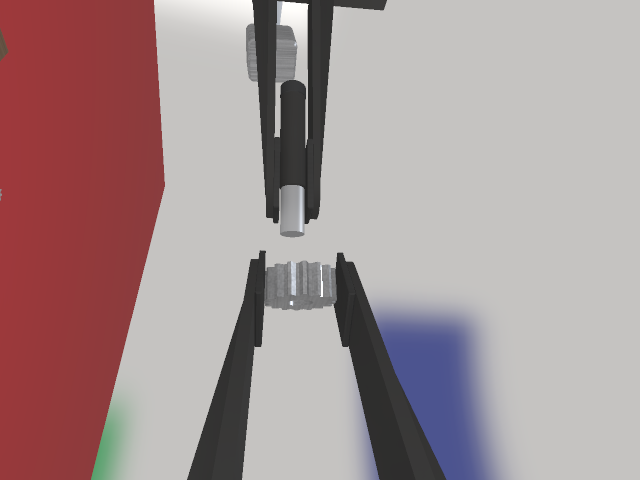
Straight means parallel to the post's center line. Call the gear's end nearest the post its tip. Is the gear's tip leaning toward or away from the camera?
It's leaning away from the camera.

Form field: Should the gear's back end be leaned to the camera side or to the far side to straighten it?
The back end should be leaned 8° to the far side.

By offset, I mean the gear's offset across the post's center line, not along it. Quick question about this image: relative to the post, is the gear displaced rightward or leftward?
It's displaced rightward.

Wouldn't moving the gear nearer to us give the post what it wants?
Yes
